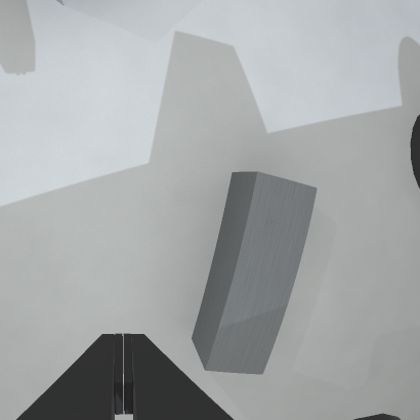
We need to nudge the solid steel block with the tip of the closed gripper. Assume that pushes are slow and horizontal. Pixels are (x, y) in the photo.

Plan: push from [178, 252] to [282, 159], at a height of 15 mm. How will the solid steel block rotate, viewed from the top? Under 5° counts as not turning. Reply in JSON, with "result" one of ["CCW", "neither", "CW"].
{"result": "CW"}
